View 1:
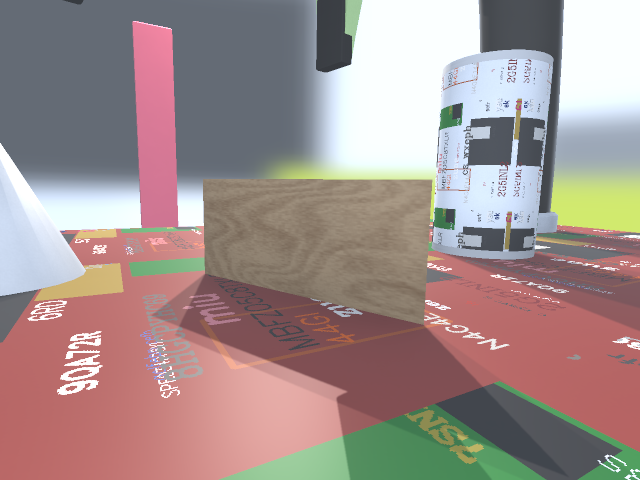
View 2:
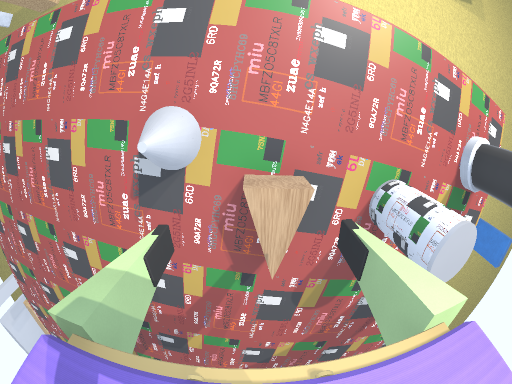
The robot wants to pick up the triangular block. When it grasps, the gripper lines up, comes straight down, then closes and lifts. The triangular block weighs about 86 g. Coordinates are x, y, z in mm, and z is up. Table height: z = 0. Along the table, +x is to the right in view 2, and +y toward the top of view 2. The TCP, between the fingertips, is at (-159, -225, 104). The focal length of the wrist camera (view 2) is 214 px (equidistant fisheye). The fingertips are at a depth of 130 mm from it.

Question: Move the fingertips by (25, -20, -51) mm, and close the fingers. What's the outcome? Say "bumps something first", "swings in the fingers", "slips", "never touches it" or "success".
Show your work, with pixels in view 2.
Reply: Open fingertips: (221, 227) and (340, 222)
Their height above the table: 54 mm
Way in: clear.
Between the pads: nothing. They close 9 mm short of it.
Answer: never touches it

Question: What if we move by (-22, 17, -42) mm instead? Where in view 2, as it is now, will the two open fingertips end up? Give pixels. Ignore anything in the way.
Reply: (161, 192) and (296, 188)

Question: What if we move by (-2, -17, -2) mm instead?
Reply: (174, 257) and (330, 253)

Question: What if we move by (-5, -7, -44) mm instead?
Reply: (184, 217) and (313, 213)
